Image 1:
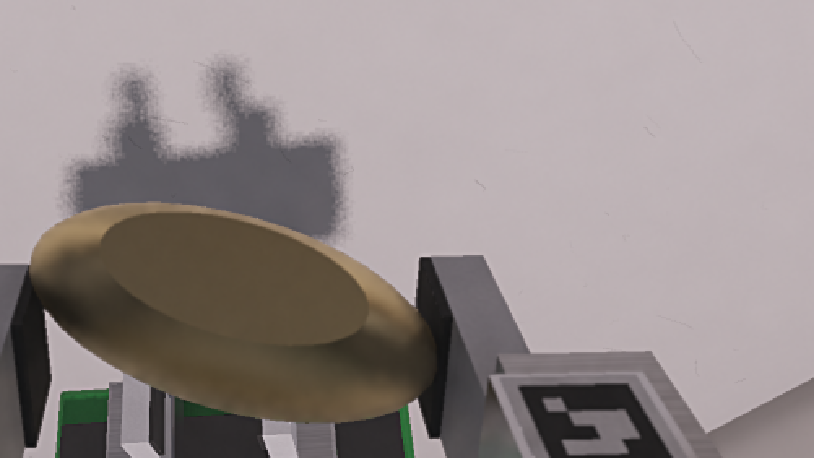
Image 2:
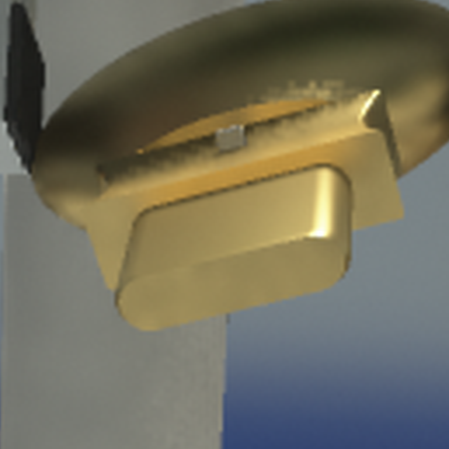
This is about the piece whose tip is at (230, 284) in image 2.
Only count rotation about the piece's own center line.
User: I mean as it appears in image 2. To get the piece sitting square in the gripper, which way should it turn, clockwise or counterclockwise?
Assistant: clockwise
